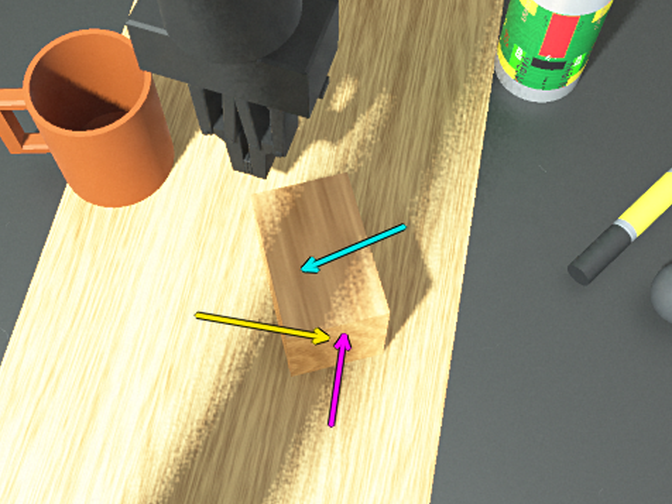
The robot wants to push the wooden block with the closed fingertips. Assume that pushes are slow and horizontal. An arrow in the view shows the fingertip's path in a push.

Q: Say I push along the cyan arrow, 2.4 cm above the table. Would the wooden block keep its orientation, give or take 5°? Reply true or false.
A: false
